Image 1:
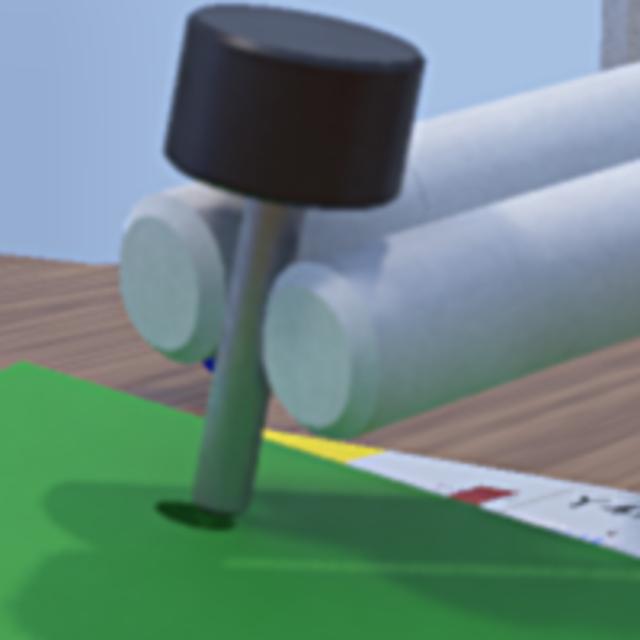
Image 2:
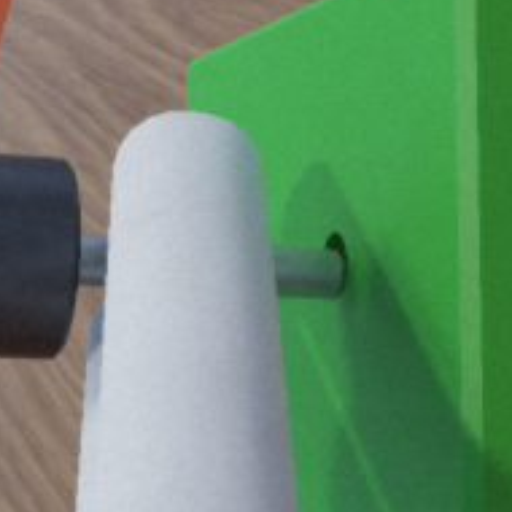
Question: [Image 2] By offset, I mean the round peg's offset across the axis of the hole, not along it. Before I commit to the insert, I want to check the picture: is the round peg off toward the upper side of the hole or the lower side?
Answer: It's off toward the lower side in the picture.
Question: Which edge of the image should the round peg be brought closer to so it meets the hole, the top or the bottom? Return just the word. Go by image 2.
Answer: top
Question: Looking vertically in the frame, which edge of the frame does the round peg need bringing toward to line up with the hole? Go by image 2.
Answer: The top edge
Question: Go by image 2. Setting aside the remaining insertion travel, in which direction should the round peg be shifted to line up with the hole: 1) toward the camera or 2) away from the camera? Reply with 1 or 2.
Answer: 2
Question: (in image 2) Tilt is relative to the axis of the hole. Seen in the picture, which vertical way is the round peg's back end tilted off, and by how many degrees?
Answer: Up, 3°
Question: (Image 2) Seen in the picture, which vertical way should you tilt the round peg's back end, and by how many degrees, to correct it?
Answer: Down, 3°
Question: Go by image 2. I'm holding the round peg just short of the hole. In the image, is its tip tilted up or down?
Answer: Down
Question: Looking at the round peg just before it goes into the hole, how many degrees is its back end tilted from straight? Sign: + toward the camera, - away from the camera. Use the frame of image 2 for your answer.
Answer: -4°
